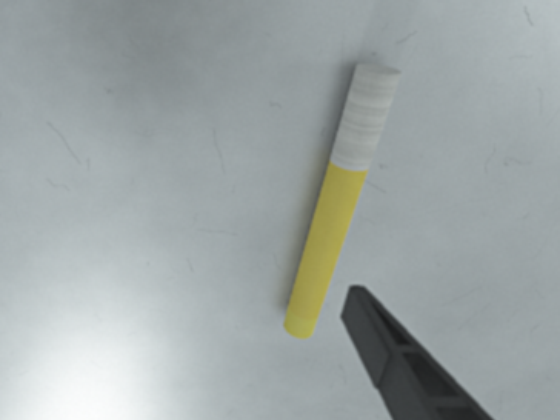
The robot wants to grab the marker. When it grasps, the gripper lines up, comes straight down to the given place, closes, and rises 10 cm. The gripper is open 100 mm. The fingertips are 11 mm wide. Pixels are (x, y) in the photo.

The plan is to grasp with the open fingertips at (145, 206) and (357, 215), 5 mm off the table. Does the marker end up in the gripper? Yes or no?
Yes
